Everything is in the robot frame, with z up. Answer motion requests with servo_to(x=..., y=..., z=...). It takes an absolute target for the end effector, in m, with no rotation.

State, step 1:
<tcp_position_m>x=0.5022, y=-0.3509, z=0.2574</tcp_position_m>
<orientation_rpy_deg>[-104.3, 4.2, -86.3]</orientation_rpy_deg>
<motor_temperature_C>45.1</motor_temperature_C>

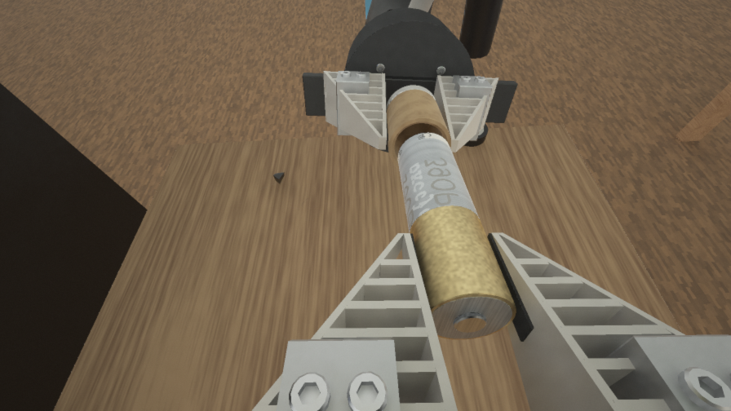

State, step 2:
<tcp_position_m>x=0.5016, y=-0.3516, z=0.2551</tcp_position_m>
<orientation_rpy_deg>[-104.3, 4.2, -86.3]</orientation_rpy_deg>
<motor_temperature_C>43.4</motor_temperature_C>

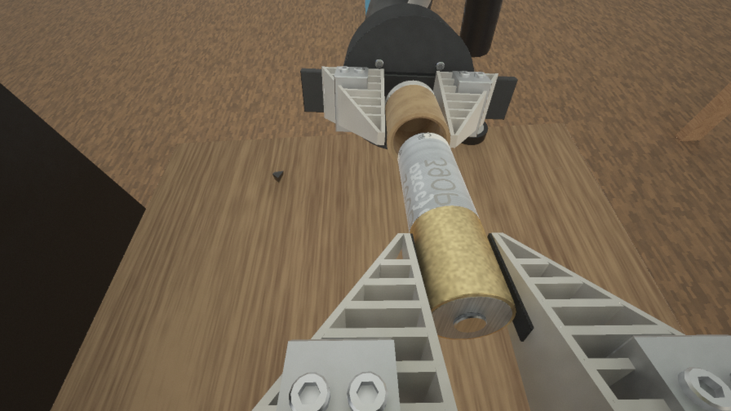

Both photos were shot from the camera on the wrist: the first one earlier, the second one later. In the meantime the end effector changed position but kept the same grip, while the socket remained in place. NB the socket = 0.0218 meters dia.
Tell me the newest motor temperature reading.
43.4 C
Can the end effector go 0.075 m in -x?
servo_to(x=0.4266, y=-0.3516, z=0.2551)
